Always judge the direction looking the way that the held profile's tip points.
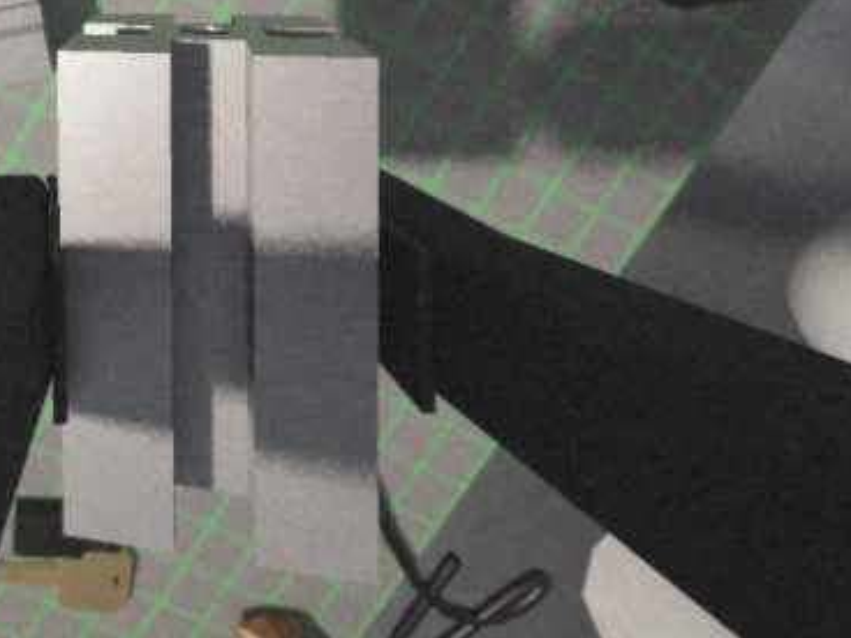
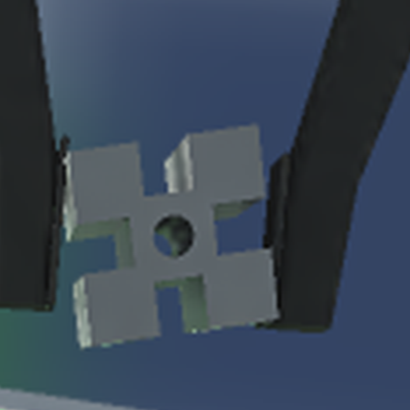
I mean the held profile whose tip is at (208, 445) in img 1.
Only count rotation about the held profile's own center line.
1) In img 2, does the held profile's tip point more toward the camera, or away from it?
toward

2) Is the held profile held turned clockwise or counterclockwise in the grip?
clockwise
